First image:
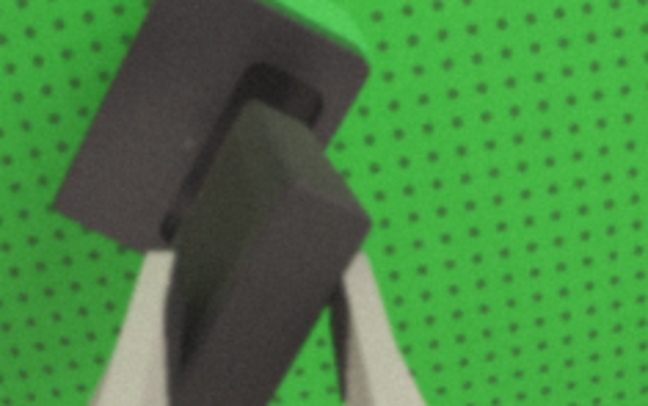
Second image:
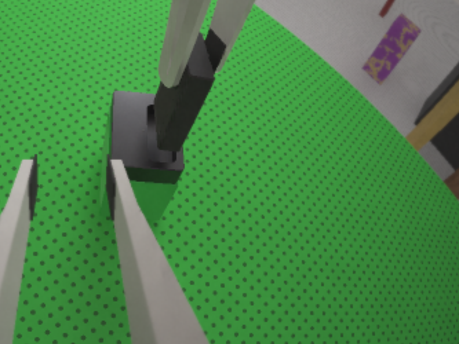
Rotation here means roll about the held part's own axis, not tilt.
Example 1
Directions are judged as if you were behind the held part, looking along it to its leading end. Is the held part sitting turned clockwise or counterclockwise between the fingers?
Clockwise
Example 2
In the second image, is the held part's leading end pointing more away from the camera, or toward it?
Away
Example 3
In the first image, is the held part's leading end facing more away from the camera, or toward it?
Away
